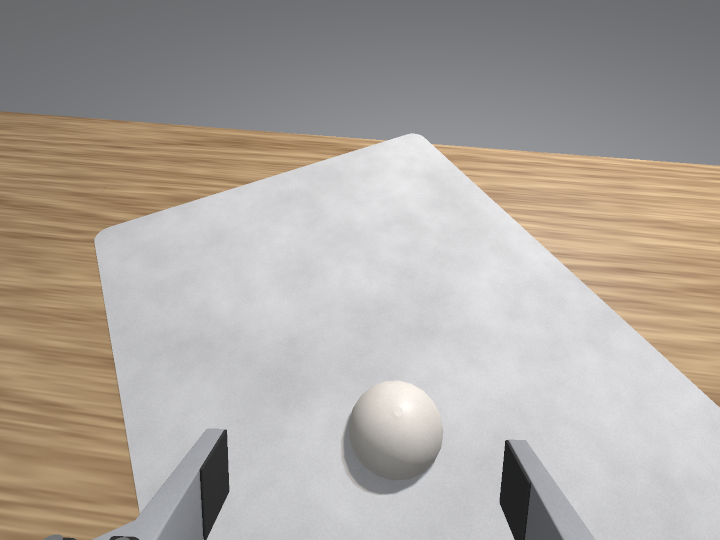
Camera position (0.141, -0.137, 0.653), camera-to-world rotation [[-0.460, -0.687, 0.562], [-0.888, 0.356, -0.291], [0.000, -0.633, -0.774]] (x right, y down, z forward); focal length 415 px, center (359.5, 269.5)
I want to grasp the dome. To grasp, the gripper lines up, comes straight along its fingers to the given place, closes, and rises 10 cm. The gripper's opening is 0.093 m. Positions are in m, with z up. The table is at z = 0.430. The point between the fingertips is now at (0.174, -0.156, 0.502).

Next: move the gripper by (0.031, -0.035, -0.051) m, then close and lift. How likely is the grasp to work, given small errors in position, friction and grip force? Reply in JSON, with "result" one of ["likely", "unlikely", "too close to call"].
{"result": "too close to call"}

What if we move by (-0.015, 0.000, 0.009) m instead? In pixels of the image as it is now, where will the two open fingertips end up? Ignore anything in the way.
(235, 499) and (542, 511)

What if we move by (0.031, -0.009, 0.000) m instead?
(227, 373) and (466, 382)
